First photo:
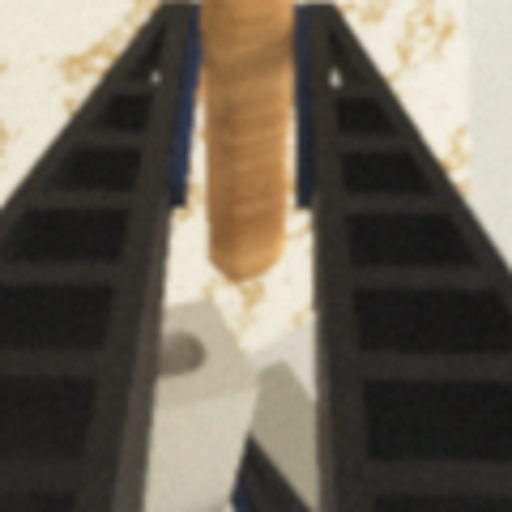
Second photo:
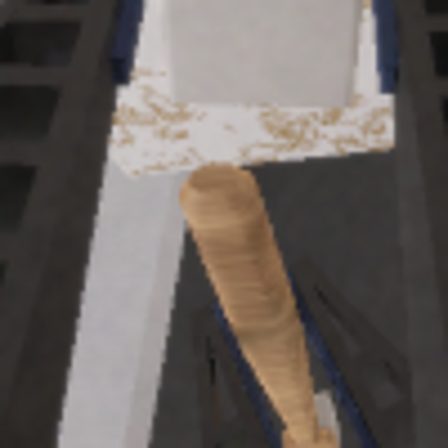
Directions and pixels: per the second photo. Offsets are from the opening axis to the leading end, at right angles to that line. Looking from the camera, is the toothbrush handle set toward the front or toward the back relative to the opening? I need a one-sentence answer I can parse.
It is set toward the front.
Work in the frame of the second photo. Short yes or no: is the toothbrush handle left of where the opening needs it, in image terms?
Yes
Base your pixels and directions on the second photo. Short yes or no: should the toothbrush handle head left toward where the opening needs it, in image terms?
No
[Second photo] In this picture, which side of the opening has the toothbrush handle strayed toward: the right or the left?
It has strayed toward the left.
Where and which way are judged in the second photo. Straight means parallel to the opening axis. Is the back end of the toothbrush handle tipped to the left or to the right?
right
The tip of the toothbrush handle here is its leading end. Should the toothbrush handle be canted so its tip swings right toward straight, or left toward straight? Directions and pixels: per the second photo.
Right
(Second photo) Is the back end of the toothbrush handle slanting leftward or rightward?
It slants rightward.
